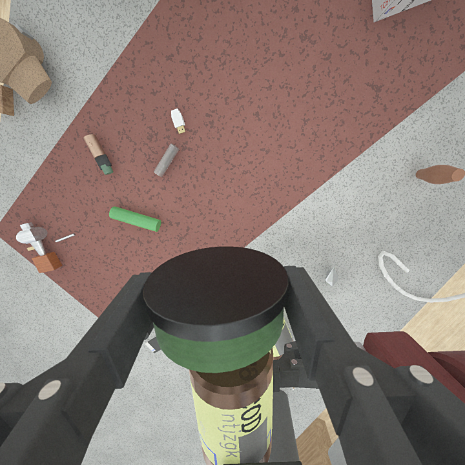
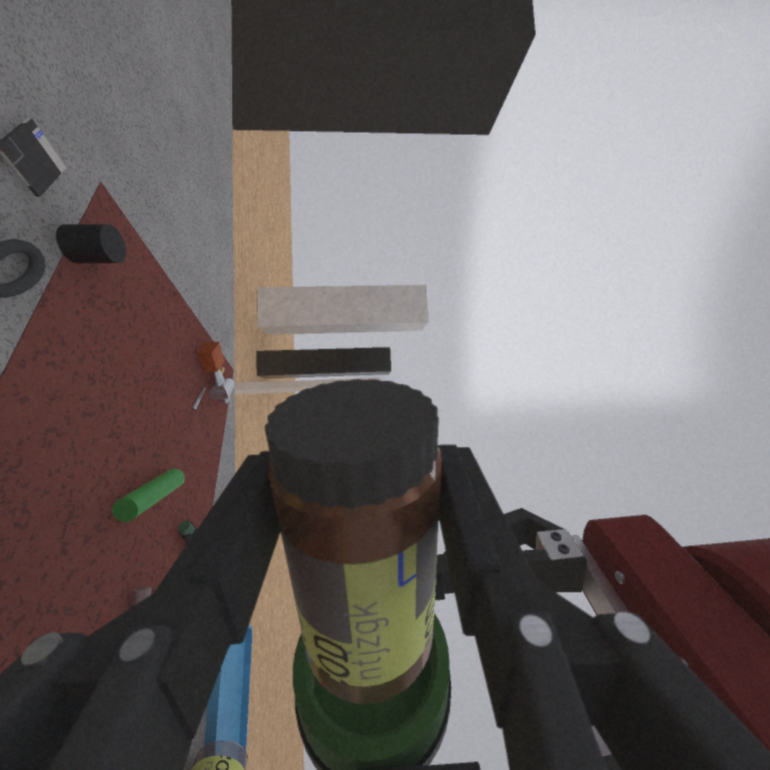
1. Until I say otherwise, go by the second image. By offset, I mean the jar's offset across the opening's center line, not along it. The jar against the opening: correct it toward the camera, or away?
away
